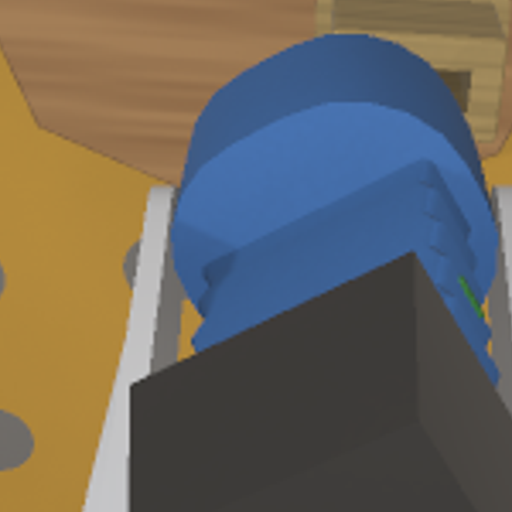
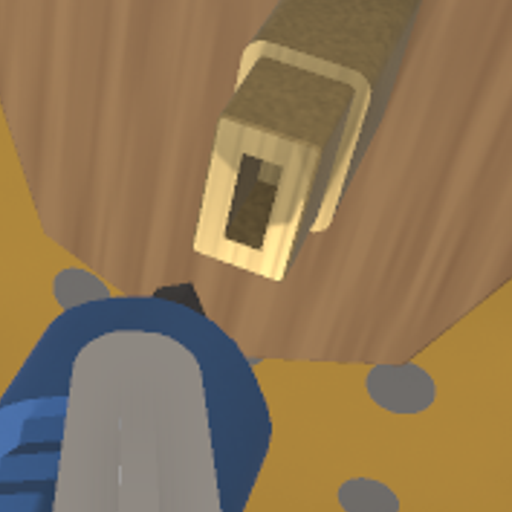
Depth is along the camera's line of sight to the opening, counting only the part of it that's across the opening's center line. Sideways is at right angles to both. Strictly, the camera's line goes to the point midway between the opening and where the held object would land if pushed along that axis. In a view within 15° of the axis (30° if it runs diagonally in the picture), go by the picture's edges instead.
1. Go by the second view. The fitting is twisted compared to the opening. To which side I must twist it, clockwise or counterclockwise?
Clockwise

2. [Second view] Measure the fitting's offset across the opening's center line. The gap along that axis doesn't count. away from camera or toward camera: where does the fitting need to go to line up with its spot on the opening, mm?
toward camera, 9.9 mm

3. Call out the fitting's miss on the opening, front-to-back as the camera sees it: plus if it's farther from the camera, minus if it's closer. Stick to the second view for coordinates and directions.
+9.9 mm

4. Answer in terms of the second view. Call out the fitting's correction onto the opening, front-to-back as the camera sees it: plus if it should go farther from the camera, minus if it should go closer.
-9.9 mm

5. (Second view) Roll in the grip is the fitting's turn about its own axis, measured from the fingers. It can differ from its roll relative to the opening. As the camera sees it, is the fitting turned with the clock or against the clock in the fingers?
against

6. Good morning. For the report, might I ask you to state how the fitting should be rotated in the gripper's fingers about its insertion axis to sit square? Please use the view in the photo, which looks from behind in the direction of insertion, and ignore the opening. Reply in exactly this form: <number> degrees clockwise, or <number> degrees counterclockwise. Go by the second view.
28 degrees clockwise

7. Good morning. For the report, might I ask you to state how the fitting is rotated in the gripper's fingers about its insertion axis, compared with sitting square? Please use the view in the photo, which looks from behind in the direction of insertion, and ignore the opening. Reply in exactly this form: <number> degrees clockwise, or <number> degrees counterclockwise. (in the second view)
28 degrees counterclockwise
